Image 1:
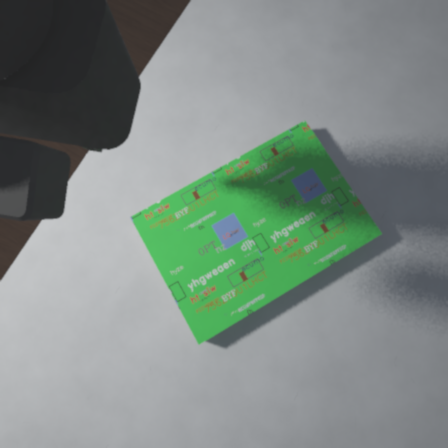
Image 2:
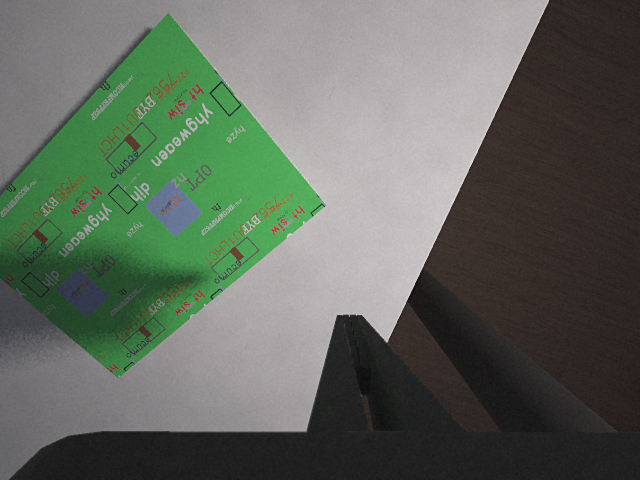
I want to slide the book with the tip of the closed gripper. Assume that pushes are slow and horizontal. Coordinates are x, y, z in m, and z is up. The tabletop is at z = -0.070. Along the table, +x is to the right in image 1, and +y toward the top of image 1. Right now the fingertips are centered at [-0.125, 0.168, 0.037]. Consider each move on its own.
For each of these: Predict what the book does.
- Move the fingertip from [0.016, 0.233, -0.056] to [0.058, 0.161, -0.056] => It slides, and turns clockwise by about 25° (seen from above).
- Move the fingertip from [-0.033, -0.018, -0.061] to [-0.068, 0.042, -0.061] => It slides, and turns clockwise by about 15° (seen from above).
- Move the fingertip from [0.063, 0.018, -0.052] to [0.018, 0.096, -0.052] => It slides along with almost no turn.
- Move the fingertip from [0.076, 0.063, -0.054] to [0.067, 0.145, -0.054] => It slides, and turns counterclockwise by about 30° (seen from above).
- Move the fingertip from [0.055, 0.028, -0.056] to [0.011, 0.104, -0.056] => It slides along with almost no turn.
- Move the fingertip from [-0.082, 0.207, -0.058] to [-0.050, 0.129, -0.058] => It slides, and turns counterclockwise by about 15° (seen from above).
